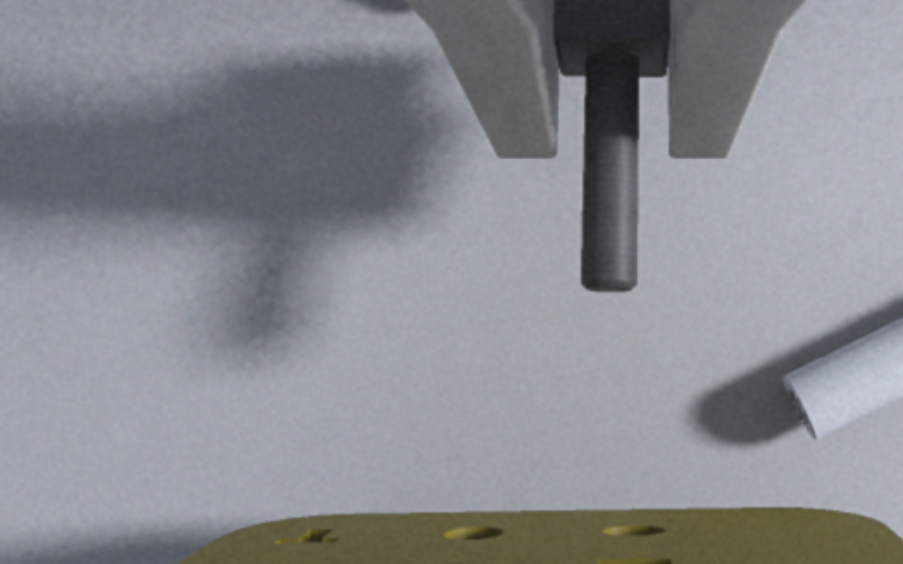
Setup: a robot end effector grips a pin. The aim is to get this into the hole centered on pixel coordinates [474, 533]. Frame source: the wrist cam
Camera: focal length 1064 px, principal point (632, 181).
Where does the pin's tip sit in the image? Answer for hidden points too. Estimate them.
(608, 289)
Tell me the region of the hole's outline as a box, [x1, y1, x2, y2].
[443, 526, 504, 540]
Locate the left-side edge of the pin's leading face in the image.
(586, 289)
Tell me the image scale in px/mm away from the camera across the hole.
2.5
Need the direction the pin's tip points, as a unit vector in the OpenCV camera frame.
[-0.01, 0.97, -0.23]
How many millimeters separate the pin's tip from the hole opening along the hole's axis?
21.7 mm
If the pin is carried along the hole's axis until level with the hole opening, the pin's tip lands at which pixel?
(611, 534)
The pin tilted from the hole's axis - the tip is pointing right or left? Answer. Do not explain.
left
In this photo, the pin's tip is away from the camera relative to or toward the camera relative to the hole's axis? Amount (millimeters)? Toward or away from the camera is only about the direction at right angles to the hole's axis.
toward, 2.3 mm
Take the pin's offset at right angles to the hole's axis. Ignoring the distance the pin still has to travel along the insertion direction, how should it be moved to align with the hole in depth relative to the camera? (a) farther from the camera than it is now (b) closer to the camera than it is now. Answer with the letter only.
a
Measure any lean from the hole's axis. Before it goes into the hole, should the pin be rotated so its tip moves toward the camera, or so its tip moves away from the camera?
It should be rotated so its tip moves away from the camera.
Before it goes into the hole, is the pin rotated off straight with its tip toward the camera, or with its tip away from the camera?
It's rotated with its tip toward the camera.
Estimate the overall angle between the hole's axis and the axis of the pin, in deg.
7°
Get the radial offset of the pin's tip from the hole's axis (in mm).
12.5 mm
